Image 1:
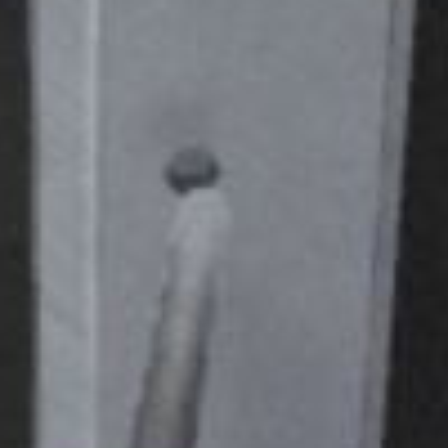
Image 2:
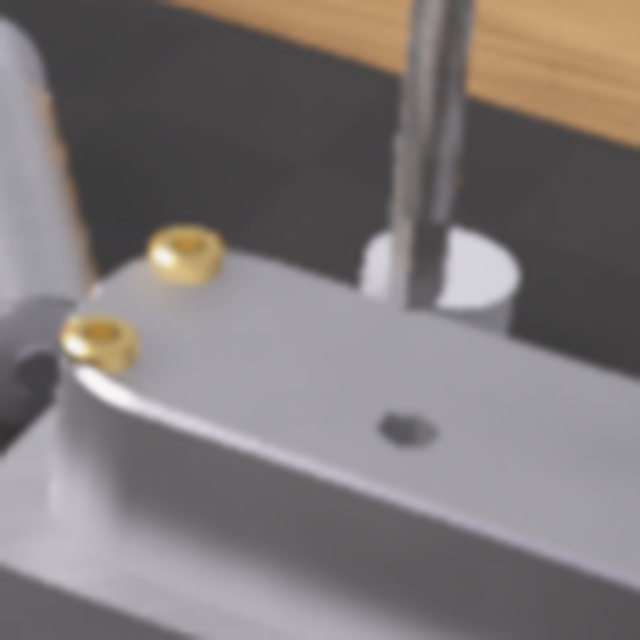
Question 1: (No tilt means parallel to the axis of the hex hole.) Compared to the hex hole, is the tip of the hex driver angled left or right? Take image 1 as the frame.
Right.
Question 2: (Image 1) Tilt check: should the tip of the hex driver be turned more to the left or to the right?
left
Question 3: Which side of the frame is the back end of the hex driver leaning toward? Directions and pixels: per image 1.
Left
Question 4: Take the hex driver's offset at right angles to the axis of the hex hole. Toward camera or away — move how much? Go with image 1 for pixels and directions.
1.2 mm away from the camera.
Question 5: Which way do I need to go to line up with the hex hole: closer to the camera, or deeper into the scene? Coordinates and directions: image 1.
Deeper into the scene.
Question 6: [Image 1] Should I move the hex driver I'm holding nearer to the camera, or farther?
I should move it farther.
